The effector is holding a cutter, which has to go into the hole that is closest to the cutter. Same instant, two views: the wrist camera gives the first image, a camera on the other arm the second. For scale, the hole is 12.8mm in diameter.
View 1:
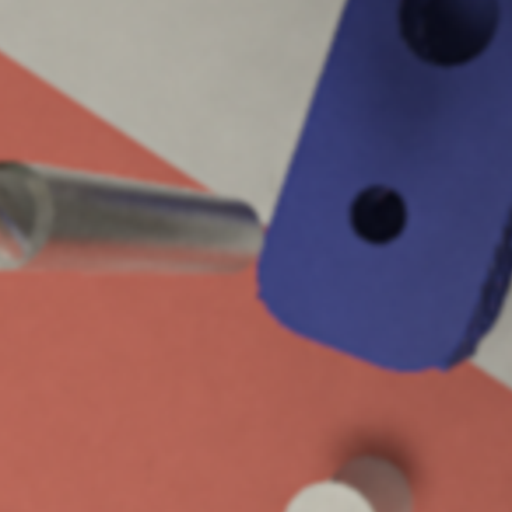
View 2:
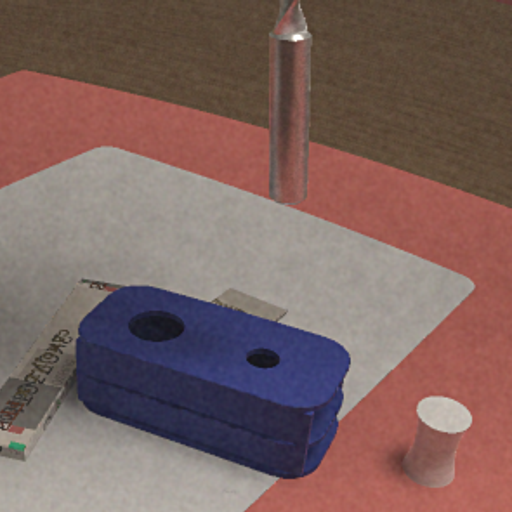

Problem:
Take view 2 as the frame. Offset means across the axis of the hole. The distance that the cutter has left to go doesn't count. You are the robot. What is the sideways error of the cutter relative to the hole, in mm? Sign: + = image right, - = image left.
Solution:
+3 mm
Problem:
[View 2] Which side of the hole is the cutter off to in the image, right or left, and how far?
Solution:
Right, 3 mm
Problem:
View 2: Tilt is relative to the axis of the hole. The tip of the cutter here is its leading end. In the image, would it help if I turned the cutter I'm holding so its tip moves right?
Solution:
No
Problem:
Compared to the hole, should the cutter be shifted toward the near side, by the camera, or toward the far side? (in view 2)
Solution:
Toward the far side, 3 mm.
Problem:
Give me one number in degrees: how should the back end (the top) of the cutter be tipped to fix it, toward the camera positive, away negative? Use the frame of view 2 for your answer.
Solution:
-2°
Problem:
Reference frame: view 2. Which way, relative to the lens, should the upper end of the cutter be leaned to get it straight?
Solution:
Away from the lens
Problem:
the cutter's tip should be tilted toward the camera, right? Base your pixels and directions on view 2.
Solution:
yes
